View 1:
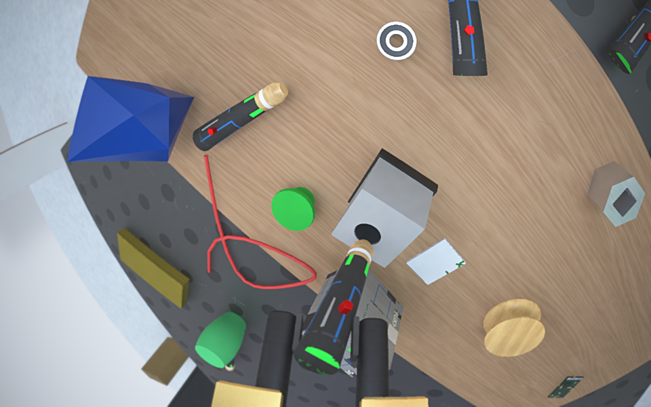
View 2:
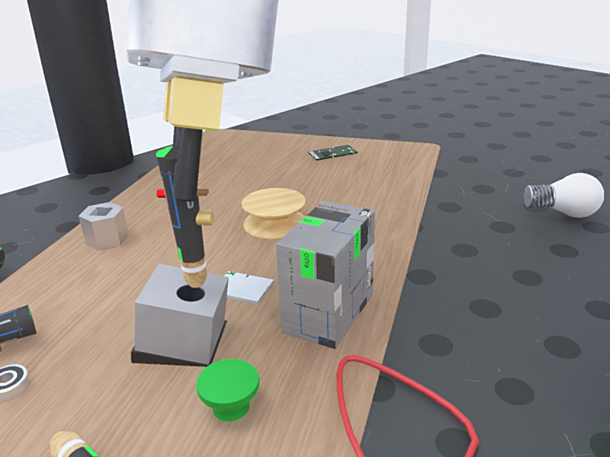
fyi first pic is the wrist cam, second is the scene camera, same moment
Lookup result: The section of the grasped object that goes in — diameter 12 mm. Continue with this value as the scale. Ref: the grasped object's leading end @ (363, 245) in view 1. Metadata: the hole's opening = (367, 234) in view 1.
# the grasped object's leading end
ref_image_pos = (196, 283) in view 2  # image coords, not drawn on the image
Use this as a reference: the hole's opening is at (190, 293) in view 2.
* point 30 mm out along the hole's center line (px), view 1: (347, 277)
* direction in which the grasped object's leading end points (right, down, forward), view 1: [0.31, -0.46, 0.83]
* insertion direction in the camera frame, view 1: [0.39, -0.59, 0.71]
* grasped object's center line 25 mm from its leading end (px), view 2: (189, 241)
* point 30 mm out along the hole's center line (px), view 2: (193, 243)
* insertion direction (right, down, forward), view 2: [-0.15, 0.86, 0.50]
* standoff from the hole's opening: 5.8 mm
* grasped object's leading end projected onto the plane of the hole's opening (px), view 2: (196, 292)
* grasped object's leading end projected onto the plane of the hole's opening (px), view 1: (367, 238)
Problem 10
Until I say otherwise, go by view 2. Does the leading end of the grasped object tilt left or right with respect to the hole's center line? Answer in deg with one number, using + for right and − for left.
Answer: 11
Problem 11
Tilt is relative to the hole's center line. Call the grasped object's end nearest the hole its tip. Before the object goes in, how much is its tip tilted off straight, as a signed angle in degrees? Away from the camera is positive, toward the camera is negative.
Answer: -3°
